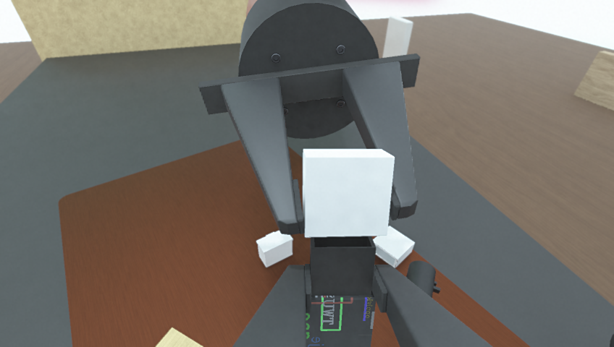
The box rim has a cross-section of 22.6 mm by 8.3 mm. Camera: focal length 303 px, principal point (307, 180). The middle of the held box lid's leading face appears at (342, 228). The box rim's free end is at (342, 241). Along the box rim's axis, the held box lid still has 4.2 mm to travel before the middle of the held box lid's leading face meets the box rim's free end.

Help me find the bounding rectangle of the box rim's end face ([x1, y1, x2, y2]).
[310, 234, 376, 247]

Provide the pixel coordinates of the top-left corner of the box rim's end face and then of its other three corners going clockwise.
(310, 235), (371, 234), (376, 247), (310, 247)

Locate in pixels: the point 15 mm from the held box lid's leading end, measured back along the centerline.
(344, 188)

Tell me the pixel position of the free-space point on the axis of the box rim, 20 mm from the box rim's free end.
(345, 189)

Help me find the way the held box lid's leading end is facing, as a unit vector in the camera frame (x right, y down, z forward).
[-0.01, 0.96, 0.28]

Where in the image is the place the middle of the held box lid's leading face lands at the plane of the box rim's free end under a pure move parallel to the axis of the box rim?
(341, 238)

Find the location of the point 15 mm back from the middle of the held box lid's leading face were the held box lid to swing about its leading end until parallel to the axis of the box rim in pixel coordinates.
(344, 189)

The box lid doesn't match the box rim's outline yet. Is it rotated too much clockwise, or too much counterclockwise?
It's rotated too much counterclockwise.

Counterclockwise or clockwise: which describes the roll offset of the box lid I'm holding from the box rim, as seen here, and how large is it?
Counterclockwise, 3°.

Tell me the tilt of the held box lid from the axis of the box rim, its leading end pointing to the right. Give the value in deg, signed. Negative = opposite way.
0

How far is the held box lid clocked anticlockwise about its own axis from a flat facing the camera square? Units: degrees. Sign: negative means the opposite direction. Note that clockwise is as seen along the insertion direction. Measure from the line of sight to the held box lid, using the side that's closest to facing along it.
12

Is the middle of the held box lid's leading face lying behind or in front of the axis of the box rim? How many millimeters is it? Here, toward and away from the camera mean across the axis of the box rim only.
1.9 mm behind

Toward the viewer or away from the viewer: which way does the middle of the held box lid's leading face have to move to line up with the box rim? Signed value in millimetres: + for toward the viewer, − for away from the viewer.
1.9

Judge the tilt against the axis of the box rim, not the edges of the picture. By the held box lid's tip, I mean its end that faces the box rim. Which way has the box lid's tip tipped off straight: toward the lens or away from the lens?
Toward the lens, by 5°.

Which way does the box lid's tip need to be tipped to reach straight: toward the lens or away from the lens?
Away from the lens, by 5°.

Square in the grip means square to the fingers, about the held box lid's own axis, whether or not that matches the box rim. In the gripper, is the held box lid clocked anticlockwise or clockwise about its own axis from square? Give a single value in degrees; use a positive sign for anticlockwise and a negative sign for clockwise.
0

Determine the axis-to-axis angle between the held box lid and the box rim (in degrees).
5
